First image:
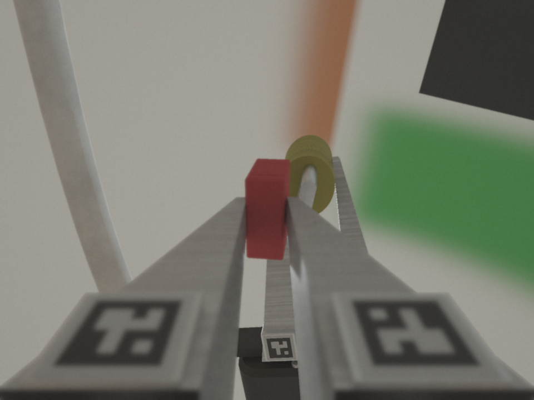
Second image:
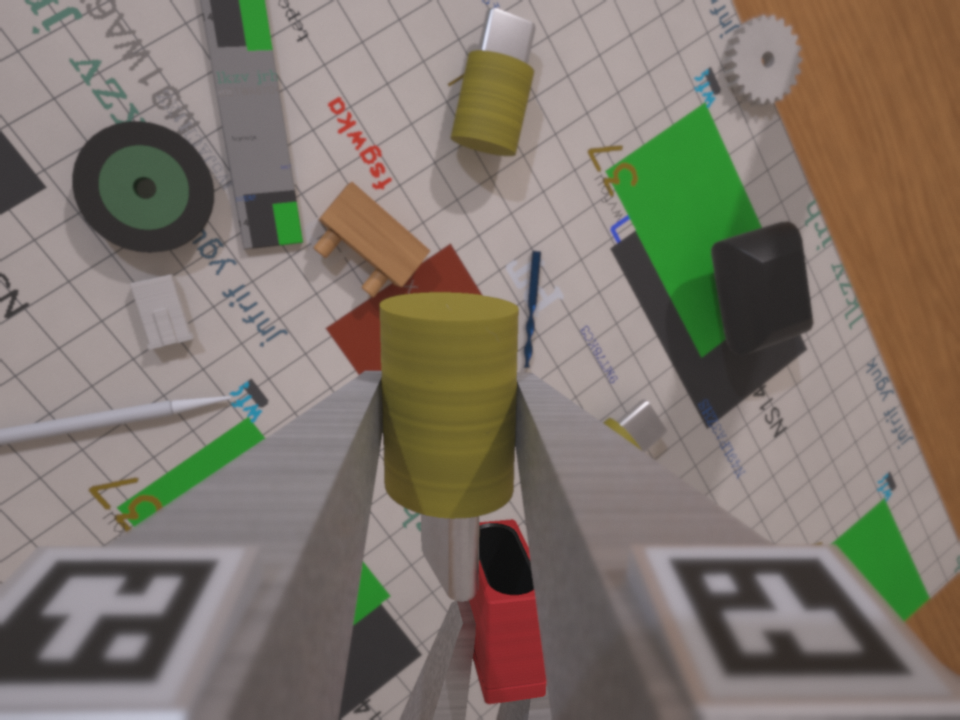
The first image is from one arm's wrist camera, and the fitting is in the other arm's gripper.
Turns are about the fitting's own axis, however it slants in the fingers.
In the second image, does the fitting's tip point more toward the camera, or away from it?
Away

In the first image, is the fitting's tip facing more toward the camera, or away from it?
Toward

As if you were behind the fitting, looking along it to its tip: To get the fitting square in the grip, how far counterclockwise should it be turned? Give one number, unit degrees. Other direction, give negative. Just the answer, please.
-19
